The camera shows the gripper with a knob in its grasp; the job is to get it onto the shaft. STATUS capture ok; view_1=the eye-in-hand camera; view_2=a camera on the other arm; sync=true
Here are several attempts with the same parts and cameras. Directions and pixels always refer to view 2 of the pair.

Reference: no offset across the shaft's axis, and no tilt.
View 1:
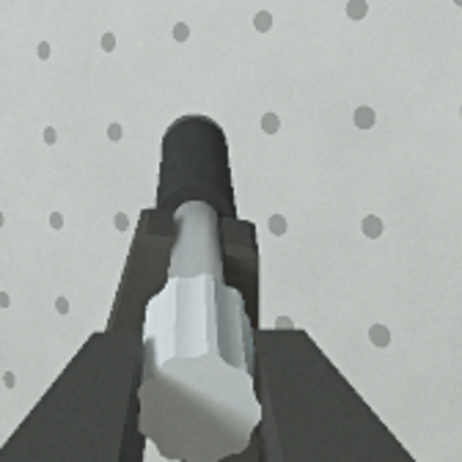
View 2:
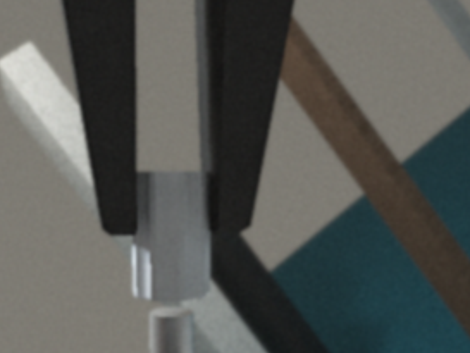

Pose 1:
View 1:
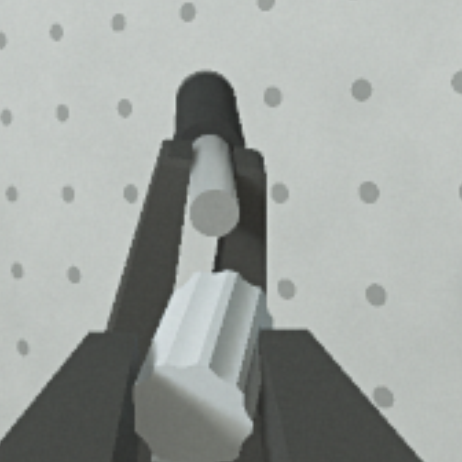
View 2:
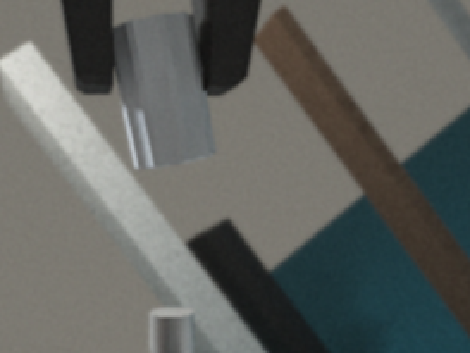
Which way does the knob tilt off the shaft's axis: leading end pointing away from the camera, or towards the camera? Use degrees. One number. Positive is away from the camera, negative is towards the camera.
+7
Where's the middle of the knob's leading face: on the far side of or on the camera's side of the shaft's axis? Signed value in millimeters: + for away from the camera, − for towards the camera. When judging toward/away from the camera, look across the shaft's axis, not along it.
-5
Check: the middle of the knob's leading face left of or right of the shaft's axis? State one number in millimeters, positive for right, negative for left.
+1
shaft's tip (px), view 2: (171, 311)

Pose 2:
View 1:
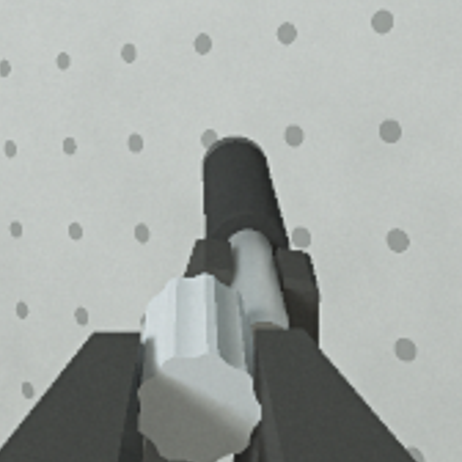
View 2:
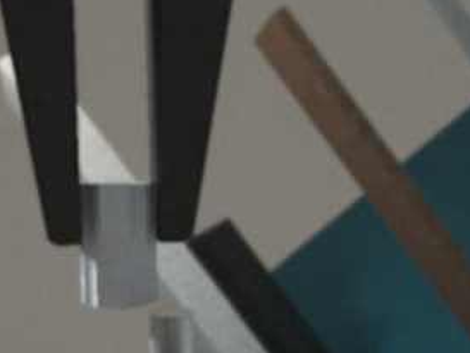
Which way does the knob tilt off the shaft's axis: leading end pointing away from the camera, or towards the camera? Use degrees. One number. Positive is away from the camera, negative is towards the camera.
0
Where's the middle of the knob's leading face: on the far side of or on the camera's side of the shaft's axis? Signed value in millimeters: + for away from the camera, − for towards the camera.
+4
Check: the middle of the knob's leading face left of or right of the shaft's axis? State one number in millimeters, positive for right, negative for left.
-10
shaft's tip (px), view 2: (171, 311)
